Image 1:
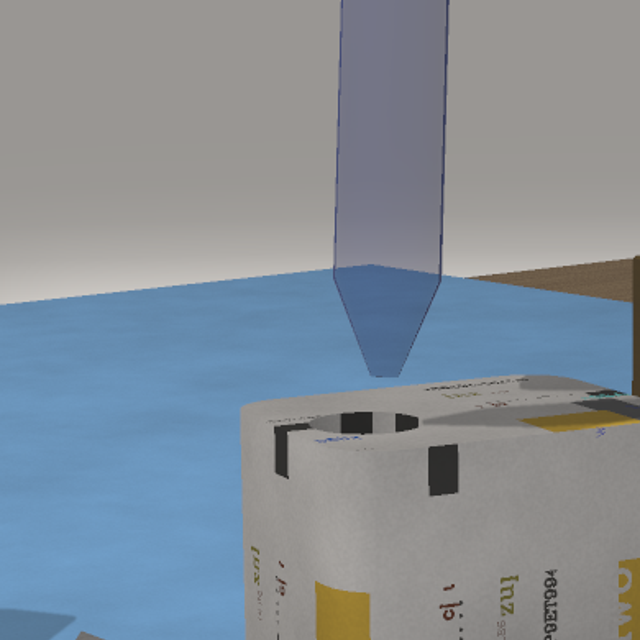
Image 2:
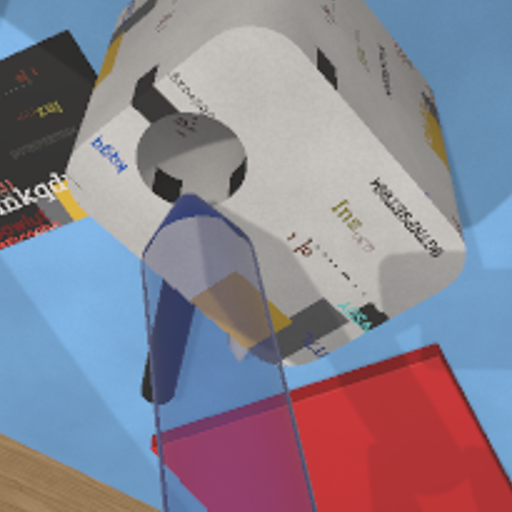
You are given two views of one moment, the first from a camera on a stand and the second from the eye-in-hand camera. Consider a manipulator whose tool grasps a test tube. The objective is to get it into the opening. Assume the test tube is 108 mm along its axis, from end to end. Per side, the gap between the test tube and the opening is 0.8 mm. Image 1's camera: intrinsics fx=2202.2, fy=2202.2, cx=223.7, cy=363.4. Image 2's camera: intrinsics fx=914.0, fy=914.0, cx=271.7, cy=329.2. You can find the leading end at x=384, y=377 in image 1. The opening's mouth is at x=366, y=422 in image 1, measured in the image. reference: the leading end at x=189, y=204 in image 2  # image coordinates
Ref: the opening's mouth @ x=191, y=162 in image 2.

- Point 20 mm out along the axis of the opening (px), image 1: x=364, y=324
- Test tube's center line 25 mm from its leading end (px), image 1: x=387, y=252
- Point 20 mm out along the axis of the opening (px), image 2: x=182, y=219
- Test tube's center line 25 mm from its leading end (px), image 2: x=201, y=281
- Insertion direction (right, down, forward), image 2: [0.03, -0.68, 0.73]
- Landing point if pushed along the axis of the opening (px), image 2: x=193, y=178
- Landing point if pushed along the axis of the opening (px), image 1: x=385, y=423

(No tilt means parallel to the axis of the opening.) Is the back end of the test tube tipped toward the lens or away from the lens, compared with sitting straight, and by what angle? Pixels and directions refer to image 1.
Away from the lens, 10°

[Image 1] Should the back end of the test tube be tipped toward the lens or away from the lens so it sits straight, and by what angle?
Toward the lens, 10°

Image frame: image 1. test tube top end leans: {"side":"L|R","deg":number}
{"side":"R","deg":2}

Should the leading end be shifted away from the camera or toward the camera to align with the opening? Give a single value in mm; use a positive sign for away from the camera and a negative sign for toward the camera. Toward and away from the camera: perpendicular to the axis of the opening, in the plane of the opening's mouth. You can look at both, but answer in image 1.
0.8

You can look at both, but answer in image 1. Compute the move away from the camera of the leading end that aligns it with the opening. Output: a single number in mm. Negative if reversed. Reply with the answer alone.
0.8

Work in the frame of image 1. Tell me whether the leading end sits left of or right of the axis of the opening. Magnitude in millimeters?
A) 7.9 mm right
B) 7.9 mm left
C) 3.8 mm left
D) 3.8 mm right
D

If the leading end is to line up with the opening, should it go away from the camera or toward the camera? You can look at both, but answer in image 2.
Toward

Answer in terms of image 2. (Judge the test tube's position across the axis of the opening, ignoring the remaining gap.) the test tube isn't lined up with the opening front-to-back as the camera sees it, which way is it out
back, away from the camera

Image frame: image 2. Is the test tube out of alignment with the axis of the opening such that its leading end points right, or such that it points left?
Left

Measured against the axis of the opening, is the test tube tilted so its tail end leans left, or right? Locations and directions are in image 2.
Right
